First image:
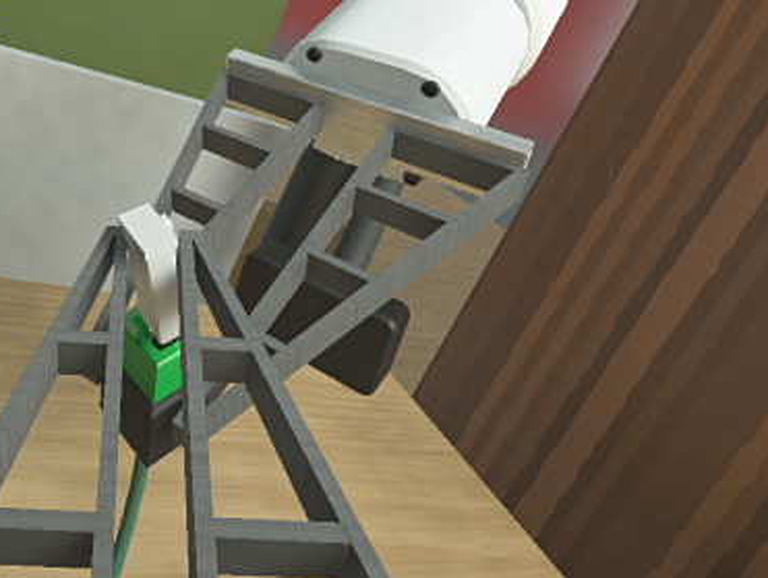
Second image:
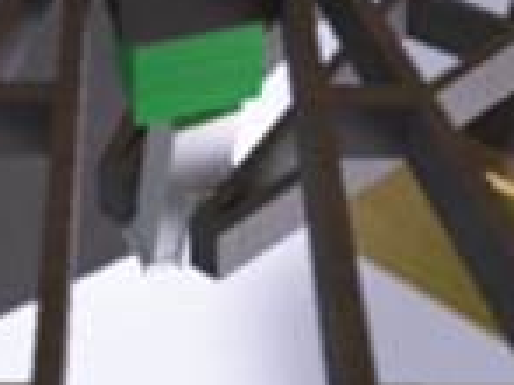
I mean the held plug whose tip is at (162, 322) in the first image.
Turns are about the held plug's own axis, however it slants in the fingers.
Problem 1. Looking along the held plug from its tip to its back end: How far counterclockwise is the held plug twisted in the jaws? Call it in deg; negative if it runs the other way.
-27.6
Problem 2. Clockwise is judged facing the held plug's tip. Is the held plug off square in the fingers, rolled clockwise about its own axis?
yes
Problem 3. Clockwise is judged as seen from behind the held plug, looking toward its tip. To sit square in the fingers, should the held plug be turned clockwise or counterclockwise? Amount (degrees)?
clockwise, 27.6°
